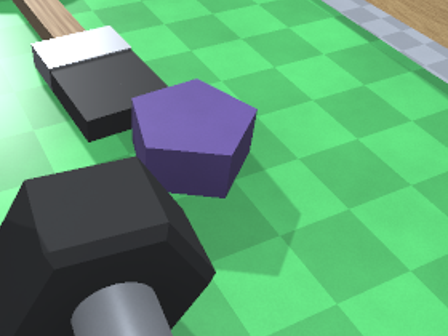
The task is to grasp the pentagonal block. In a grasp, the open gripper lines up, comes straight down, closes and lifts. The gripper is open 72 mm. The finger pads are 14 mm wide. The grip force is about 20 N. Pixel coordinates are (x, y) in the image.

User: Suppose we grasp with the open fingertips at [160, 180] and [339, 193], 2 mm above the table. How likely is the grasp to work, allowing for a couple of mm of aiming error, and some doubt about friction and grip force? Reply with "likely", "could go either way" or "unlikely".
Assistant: unlikely
